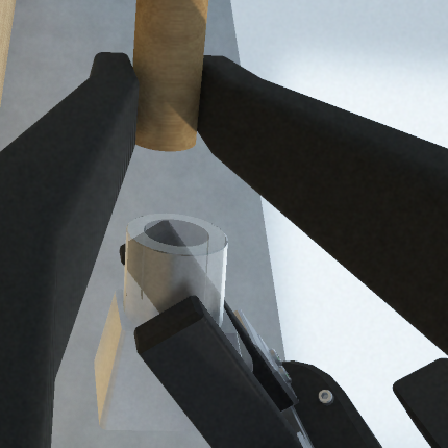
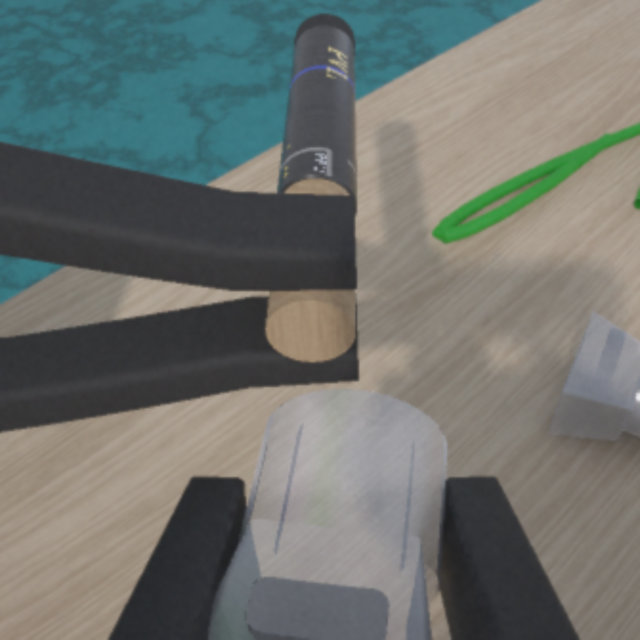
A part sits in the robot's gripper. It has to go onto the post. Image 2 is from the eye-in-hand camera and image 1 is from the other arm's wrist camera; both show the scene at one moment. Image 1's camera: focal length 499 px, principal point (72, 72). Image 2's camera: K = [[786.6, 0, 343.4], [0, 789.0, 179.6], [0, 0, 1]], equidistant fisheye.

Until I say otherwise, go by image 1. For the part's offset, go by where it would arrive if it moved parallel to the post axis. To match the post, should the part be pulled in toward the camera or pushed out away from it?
Pulled in

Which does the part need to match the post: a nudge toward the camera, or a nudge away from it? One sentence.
It needs a nudge toward the camera.

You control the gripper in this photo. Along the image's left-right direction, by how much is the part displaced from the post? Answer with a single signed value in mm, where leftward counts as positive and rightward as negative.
-6 mm

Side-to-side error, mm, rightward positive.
6 mm

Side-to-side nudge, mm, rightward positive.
-6 mm

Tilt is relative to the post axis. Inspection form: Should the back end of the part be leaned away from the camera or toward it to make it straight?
The back end should be leaned 7° away from the camera.
